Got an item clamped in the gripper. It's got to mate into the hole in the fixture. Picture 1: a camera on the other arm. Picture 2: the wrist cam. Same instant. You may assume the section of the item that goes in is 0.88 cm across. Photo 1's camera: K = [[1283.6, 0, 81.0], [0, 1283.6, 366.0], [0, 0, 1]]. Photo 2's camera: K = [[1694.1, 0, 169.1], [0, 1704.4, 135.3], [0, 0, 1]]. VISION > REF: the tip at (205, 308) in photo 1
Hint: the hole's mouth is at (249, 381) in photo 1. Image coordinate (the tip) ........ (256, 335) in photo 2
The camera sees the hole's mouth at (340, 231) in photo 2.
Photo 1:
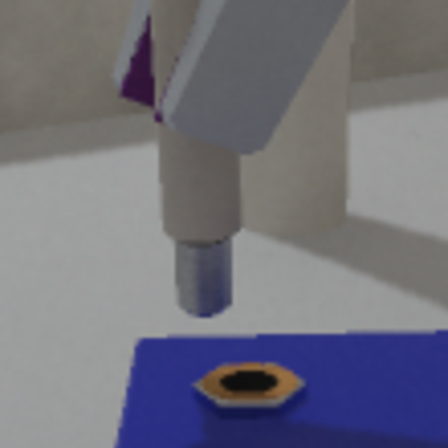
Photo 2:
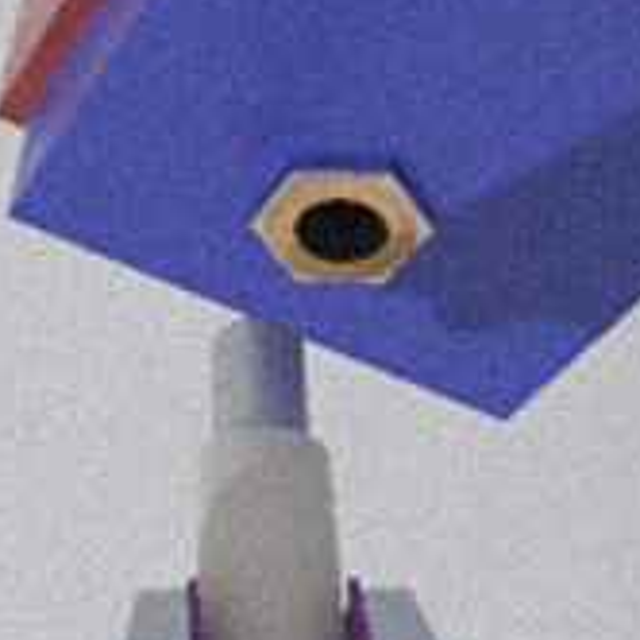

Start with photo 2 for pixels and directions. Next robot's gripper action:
Swing the item's back end 6 degrees left and 3 degrees toward the camera, pivoting on its tip. Move the item 0.0075 m right and 0.0036 m toward the camera. Then push it straight in.
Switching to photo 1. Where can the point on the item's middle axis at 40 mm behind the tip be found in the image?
(195, 58)
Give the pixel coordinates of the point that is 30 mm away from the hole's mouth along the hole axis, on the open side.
(245, 196)
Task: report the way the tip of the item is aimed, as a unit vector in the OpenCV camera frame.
[0.08, 0.87, 0.49]
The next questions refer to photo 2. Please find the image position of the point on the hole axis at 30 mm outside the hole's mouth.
(332, 492)
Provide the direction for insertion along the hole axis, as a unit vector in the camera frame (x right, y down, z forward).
[0.10, -0.69, 0.72]
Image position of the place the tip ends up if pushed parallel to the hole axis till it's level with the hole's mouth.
(262, 251)
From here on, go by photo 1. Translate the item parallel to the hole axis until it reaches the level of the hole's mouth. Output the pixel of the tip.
(207, 370)
